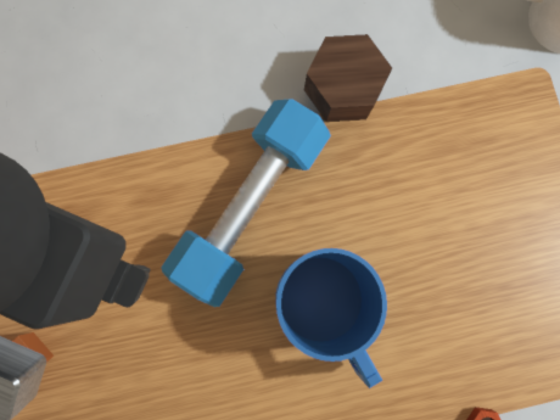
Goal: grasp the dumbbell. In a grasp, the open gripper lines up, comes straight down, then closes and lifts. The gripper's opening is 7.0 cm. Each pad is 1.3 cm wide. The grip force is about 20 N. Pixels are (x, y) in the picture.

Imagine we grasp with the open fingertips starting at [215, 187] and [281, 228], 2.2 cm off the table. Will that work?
Yes
